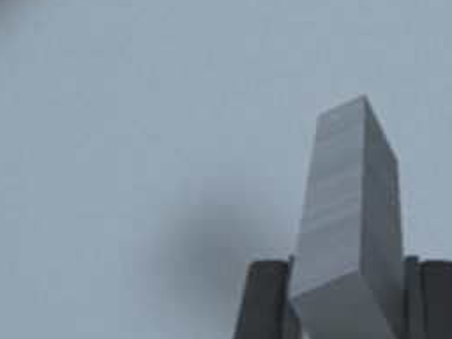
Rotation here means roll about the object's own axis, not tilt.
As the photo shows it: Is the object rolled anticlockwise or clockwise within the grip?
Anticlockwise
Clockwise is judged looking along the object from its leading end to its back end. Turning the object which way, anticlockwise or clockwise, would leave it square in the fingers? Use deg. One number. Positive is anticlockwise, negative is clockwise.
25
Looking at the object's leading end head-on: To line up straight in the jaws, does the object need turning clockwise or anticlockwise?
Anticlockwise
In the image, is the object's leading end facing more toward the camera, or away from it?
Away
